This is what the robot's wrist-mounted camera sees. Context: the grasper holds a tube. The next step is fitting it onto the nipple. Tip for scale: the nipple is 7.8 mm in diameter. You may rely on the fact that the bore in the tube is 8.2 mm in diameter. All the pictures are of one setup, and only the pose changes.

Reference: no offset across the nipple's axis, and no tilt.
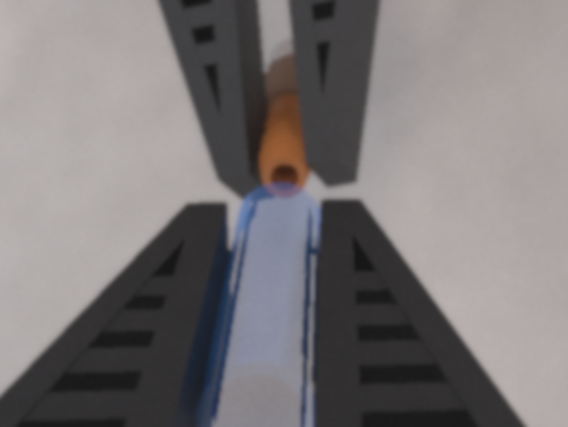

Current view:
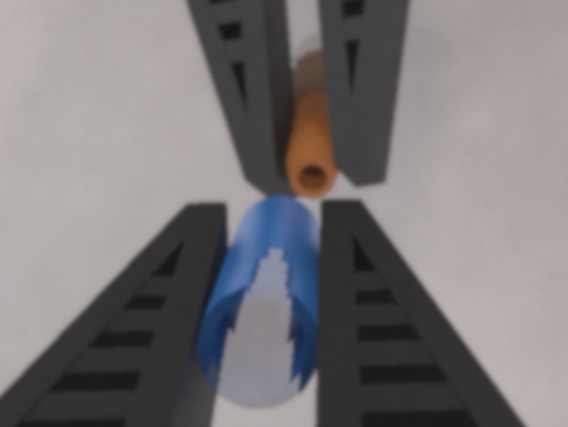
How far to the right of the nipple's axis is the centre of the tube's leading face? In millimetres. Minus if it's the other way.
-3.3
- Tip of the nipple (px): [312, 178]
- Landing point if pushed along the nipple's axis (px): [284, 198]
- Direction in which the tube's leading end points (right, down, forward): [-0.02, 0.02, 1.00]
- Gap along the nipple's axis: 11.3 mm

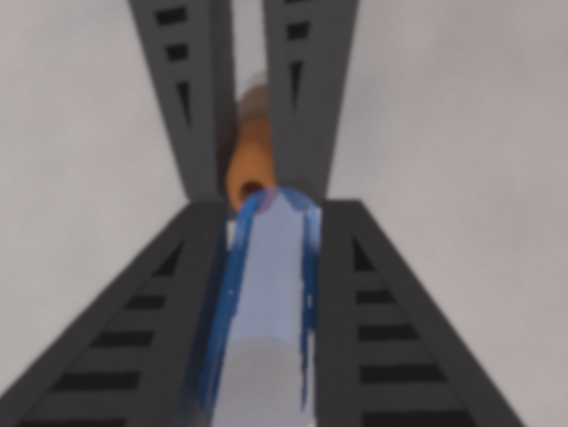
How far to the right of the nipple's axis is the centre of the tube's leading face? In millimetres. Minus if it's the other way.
3.8
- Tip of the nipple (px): [252, 194]
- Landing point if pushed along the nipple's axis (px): [281, 194]
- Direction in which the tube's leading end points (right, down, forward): [-0.03, -0.12, 0.99]
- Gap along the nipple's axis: 12.0 mm

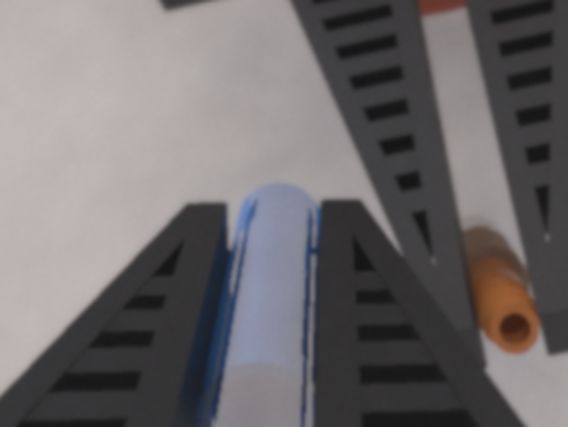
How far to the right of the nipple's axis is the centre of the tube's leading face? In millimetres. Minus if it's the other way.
-28.8
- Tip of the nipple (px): [514, 329]
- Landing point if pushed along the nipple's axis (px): [281, 219]
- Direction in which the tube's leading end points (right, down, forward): [-0.02, -0.20, 0.98]
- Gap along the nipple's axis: 1.5 mm

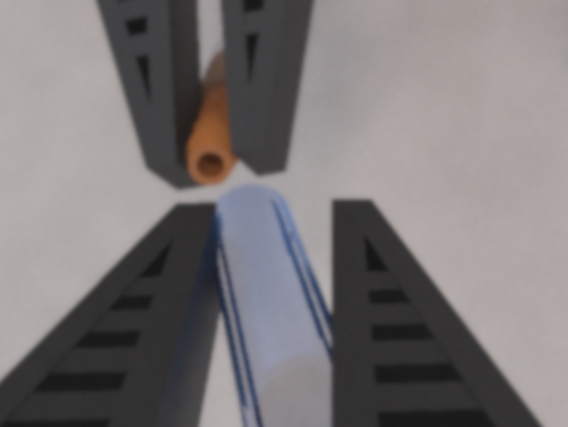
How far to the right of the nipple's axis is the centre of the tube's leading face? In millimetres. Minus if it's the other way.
6.6
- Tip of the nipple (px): [210, 165]
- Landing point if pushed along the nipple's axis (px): [258, 168]
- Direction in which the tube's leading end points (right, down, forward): [-0.21, -0.18, 0.96]
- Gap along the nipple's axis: 17.0 mm

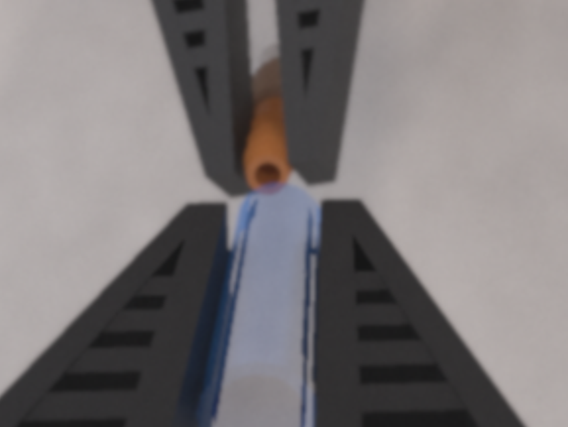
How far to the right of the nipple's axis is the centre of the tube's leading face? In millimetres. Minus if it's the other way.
2.4
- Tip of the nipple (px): [267, 175]
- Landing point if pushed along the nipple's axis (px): [287, 153]
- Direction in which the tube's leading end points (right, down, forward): [-0.02, -0.20, 0.98]
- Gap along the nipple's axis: 22.2 mm
